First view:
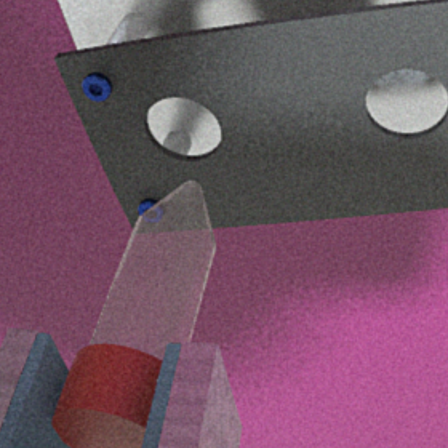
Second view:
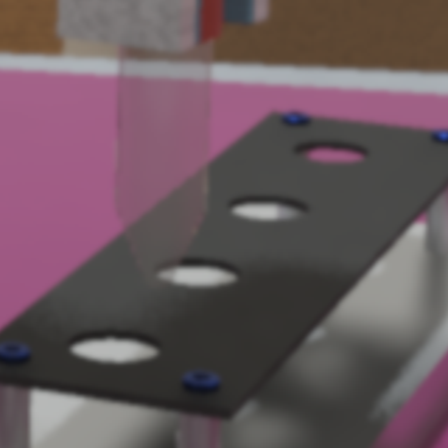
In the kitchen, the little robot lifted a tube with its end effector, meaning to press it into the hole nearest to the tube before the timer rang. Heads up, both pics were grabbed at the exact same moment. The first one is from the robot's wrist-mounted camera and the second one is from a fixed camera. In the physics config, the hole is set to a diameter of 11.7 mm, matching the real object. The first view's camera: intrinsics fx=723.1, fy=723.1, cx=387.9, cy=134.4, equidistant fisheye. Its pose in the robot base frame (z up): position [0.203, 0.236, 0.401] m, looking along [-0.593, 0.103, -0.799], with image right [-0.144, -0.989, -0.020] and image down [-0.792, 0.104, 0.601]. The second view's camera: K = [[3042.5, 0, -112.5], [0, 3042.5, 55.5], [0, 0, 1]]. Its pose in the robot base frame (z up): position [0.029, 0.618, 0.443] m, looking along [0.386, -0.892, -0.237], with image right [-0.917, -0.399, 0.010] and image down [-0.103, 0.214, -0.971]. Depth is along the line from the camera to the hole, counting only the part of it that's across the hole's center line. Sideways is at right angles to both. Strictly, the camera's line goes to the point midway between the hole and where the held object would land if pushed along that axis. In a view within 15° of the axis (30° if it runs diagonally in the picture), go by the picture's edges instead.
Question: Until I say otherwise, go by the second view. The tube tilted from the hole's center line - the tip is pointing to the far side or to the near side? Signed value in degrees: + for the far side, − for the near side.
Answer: 0.9
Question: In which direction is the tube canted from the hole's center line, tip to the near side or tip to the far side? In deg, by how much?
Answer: 0.9° to the far side
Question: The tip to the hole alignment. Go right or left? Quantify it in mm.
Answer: 5.1 mm left
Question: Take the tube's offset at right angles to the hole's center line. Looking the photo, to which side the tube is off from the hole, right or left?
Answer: Right
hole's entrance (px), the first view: (182, 130)
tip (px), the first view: (192, 188)
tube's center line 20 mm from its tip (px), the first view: (155, 295)
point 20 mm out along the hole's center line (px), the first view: (146, 224)
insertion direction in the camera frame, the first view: [0.02, -0.60, 0.80]
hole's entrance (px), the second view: (115, 344)
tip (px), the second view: (157, 285)
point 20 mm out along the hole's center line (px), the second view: (119, 190)
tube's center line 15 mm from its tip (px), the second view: (161, 169)
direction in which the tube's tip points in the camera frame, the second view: [-0.01, 0.97, 0.25]
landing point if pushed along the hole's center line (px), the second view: (155, 345)
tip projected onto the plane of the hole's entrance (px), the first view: (204, 154)
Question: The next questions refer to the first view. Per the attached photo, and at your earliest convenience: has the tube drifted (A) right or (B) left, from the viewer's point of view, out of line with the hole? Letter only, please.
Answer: A
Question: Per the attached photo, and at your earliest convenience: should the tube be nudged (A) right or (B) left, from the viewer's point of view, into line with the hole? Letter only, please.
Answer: B
